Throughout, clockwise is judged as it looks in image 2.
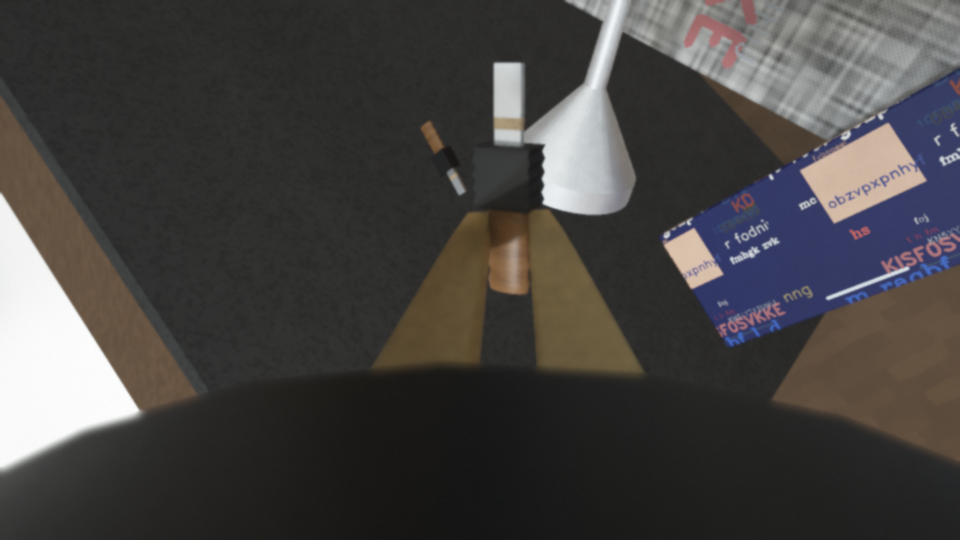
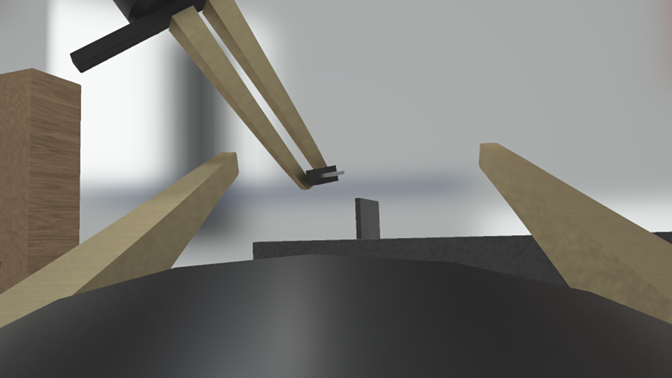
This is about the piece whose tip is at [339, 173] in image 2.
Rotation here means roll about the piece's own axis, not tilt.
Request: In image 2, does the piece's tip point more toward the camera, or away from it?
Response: toward

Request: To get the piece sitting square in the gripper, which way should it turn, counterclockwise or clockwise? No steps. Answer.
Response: counterclockwise
